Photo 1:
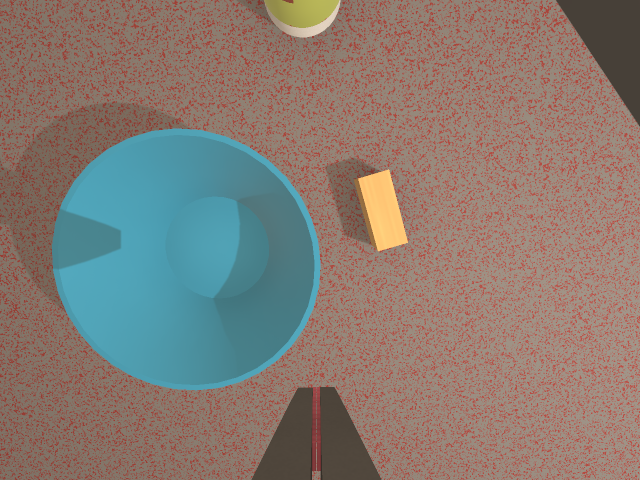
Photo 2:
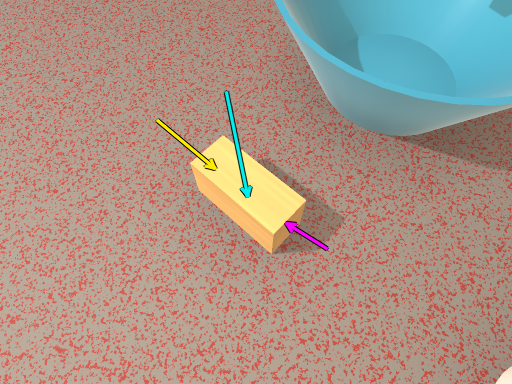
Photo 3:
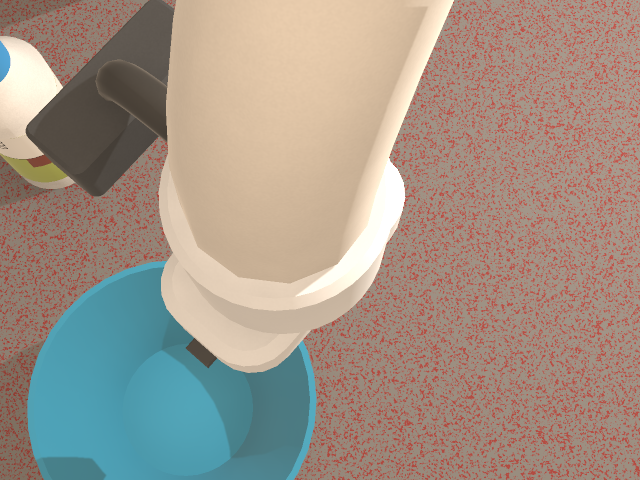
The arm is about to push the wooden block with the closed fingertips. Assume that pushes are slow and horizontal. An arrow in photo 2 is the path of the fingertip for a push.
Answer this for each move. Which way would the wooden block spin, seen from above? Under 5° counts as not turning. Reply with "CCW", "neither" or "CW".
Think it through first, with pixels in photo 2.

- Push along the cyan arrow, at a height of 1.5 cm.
Center of mass: [247, 194]
Path: [226, 92] to [247, 195]
The line of the push goes through the center of mass.
The fingertip meets that side 54° from head-on, so it slides along it, and the force ends up right of the center of mass.
That turns it counterclockwise.
Answer: CCW
